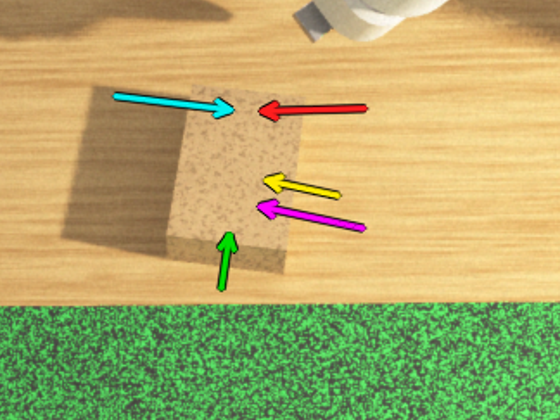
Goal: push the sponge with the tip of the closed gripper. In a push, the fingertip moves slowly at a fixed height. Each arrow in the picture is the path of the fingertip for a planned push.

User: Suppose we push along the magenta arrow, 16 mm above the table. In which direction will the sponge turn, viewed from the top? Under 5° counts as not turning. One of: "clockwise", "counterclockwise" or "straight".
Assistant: clockwise
